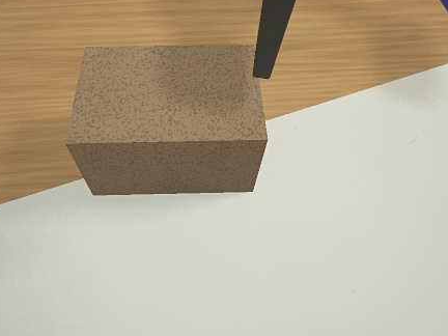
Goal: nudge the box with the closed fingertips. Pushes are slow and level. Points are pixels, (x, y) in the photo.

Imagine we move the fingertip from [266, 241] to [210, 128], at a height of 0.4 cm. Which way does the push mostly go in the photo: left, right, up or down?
up

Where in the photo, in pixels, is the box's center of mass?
[171, 121]

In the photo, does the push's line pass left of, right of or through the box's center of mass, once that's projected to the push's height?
Right of it

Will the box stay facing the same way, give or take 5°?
No
